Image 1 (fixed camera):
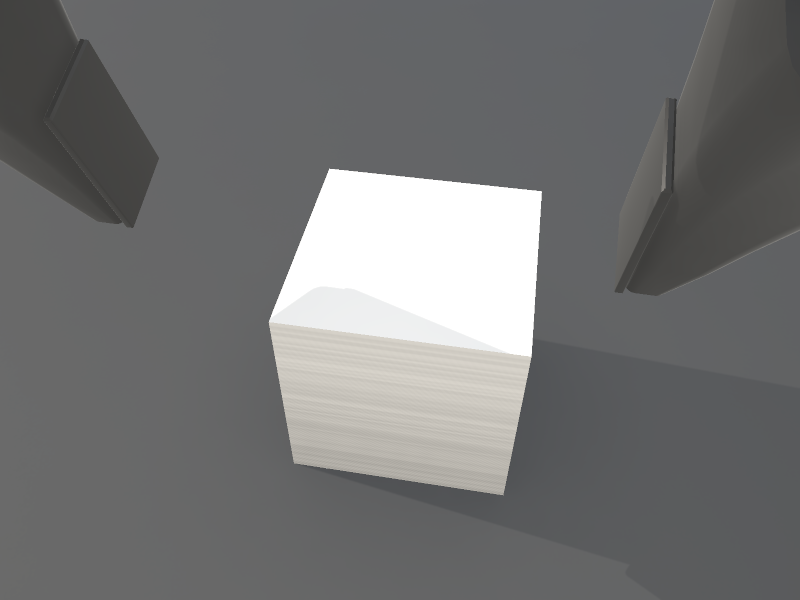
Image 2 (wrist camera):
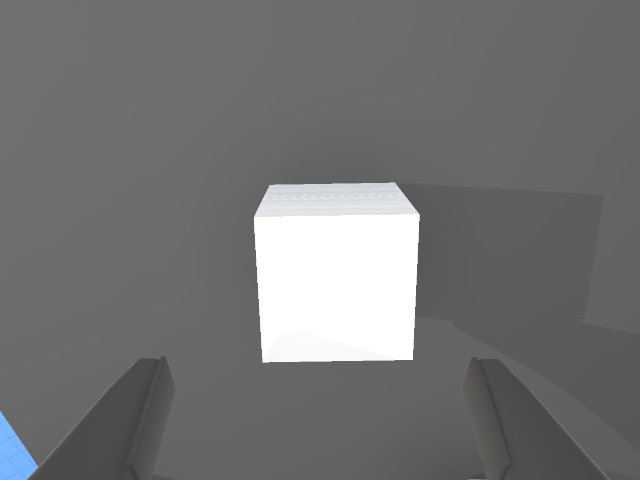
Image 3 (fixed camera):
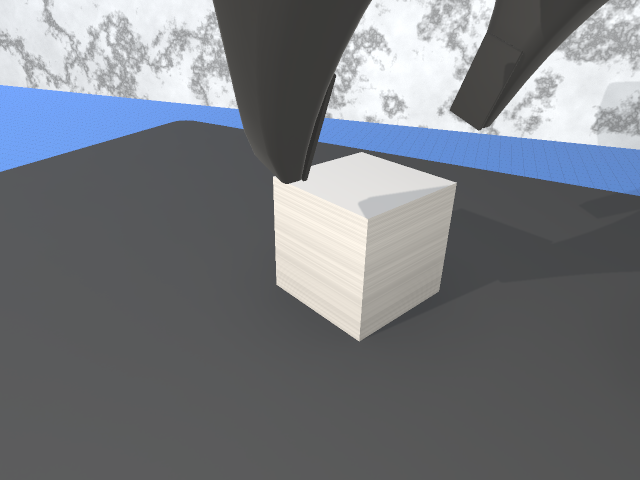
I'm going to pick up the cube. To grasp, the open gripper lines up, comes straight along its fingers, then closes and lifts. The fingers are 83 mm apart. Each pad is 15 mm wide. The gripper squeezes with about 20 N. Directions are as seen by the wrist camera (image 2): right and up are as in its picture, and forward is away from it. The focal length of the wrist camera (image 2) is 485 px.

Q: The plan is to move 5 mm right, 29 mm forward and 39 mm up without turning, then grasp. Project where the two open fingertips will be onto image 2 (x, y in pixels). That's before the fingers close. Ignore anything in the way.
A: (211, 235) and (455, 235)

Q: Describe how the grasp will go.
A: It's held firmly, and lifts cleanly.

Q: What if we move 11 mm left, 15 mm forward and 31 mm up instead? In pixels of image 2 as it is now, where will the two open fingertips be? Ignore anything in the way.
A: (151, 259) and (416, 259)

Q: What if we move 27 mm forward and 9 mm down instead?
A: (195, 376) and (442, 377)

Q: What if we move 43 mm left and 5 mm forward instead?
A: (29, 368) and (313, 368)
